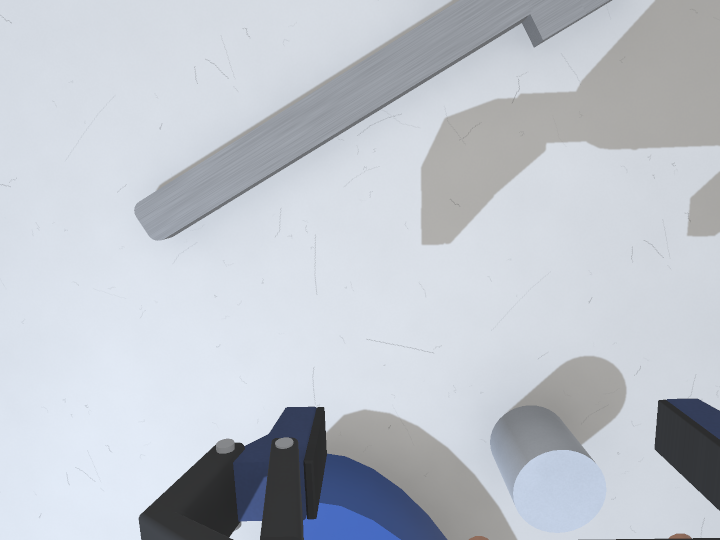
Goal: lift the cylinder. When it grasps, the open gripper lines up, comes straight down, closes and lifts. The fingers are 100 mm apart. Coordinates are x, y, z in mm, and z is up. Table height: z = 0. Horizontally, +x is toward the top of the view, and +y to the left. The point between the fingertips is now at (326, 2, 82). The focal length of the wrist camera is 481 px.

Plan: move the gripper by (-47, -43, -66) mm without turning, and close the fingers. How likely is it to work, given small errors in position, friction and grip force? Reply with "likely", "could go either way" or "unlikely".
likely
